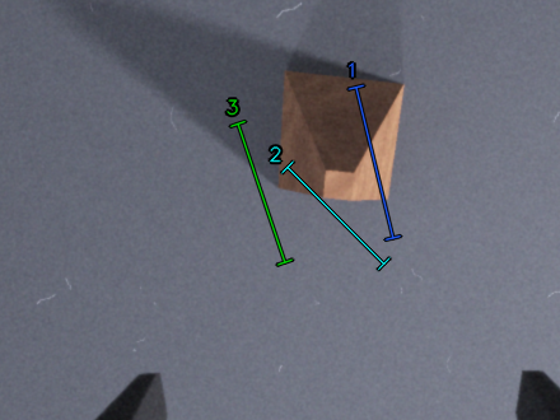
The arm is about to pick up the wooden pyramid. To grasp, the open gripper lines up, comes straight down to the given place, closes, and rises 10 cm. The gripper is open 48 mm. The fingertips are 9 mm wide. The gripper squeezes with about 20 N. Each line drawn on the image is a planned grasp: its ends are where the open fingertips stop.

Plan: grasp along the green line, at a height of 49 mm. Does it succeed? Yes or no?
No
